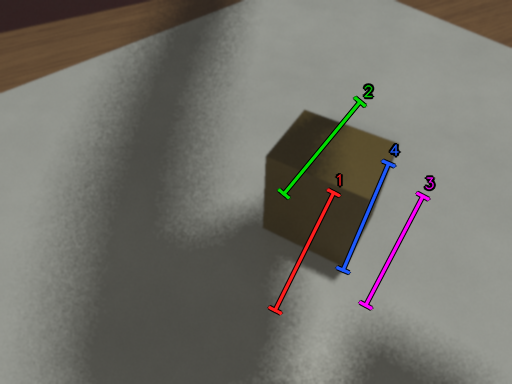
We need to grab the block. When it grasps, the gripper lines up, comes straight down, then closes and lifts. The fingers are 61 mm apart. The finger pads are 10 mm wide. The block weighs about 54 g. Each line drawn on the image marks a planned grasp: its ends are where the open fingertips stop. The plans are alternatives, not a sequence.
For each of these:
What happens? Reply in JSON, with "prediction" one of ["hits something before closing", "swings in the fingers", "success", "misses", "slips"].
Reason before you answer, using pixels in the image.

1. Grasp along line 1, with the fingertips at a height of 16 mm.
Open fingertips: (275, 310) and (333, 192)
Way in: a finger hits the block at (333, 140).
Answer: {"prediction": "hits something before closing"}

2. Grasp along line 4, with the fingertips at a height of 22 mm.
Open fingertips: (343, 270) and (388, 163)
Way in: clear.
The fingers overlap it by 23 mm from their tips.
Width at the pads: 32 mm
Once gripped, the pads press on it head-on.
Weight: about 54 g
Center of mass: (325, 189), 19 mm horizontally from the middle of where it's gripped
The pads can hold that.
Answer: {"prediction": "success"}
